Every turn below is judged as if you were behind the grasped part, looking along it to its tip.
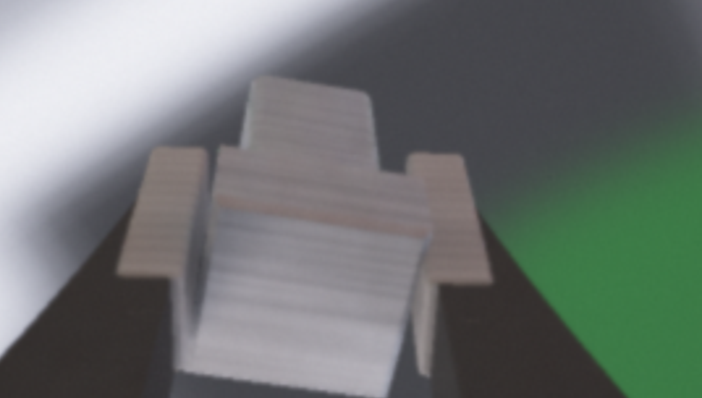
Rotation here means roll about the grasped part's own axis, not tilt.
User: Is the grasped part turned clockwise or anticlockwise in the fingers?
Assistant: Clockwise
